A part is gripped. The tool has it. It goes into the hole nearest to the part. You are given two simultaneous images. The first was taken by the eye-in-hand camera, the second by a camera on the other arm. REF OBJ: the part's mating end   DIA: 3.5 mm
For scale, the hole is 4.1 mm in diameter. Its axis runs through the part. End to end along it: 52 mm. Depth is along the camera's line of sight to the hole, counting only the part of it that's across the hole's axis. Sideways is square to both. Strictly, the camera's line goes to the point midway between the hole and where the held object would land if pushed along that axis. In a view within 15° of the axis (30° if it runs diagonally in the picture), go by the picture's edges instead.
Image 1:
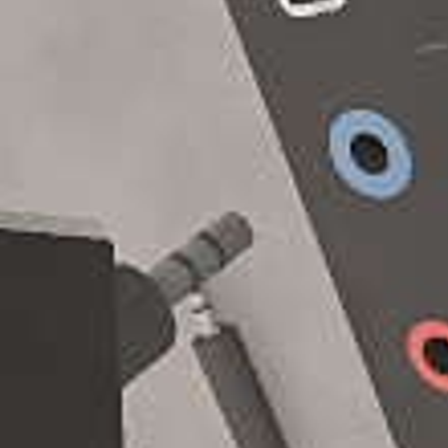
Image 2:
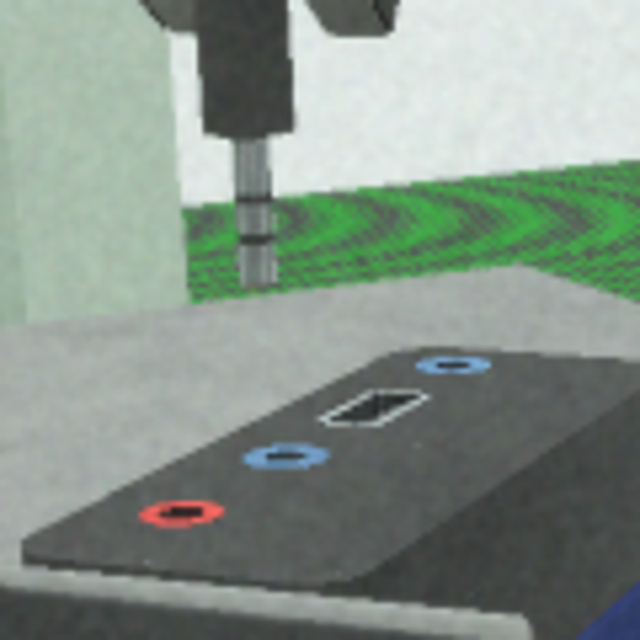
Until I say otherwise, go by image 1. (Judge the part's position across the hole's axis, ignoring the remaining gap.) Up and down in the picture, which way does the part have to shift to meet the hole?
Down
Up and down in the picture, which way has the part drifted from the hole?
Up
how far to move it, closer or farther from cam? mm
closer, 1.7 mm
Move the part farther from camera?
No
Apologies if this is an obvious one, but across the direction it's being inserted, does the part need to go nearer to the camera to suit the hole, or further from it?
nearer
